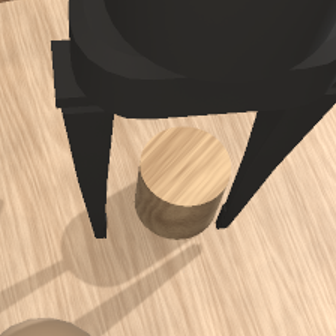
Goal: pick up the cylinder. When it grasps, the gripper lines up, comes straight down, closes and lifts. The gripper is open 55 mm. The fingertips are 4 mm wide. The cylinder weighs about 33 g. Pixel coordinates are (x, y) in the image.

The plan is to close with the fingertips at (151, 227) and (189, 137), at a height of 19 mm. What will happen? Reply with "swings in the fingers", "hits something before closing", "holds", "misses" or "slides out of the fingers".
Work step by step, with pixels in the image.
Way in: clear.
The fingers overlap it by 19 mm from their tips.
Width at the pads: 41 mm
Once gripped, the pads press on it about 5° from head-on.
Weight: about 33 g
Center of mass: (180, 184), 5 mm horizontally from the middle of where it's gripped
The pads can hold that.
Answer: holds
